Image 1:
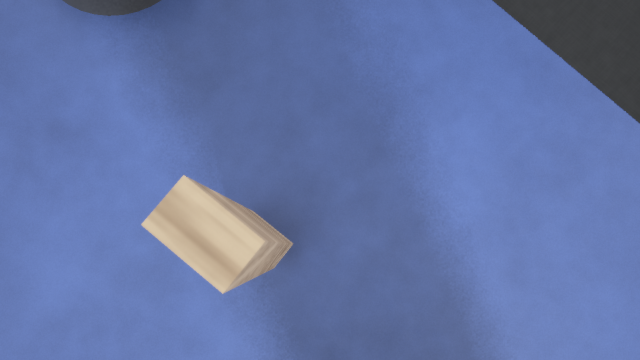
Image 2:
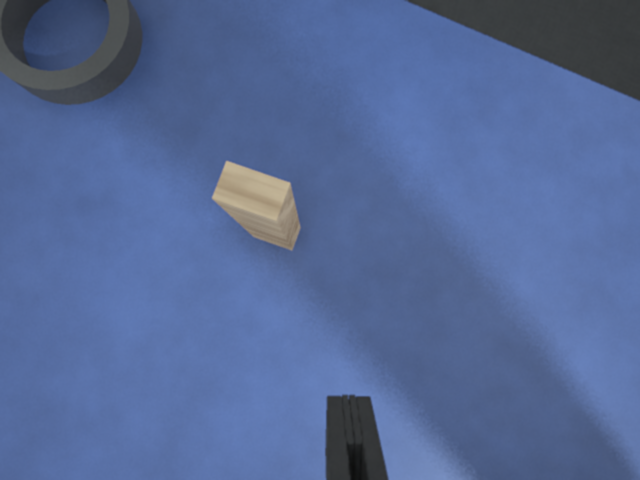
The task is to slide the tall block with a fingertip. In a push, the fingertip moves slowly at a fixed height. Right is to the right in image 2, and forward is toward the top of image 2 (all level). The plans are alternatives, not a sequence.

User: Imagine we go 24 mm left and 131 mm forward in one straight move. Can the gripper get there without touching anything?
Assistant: Yes

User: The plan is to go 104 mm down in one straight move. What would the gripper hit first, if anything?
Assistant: Nothing

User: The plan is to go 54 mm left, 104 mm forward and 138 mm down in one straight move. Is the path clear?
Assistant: No.

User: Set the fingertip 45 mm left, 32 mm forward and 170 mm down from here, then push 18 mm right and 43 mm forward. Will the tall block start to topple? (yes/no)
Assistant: no

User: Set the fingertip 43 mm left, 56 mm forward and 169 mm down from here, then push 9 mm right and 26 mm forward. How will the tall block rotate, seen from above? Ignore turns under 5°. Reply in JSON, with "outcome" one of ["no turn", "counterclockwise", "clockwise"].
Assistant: {"outcome": "counterclockwise"}
